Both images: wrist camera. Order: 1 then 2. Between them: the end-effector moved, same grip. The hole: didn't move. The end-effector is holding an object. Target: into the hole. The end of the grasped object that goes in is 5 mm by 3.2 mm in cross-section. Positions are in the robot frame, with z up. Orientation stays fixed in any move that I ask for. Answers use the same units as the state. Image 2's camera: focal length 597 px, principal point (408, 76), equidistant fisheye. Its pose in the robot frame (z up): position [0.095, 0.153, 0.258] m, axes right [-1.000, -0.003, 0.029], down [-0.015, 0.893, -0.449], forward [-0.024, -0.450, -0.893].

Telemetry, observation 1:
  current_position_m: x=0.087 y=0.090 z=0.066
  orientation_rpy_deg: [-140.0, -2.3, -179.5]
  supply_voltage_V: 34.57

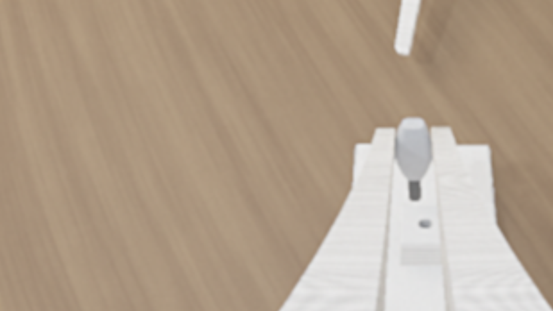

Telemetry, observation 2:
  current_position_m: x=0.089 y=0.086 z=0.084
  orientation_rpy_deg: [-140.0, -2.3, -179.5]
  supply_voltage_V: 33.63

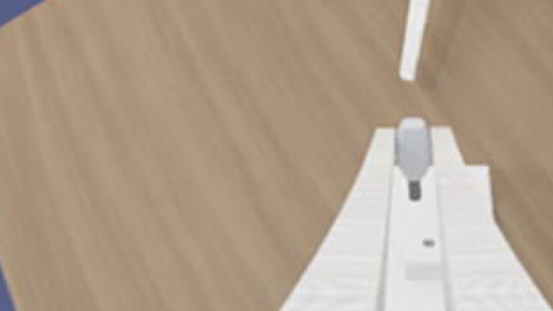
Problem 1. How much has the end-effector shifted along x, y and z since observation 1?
x=0.002 y=-0.004 z=0.018

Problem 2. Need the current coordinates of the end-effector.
x=0.089 y=0.086 z=0.084
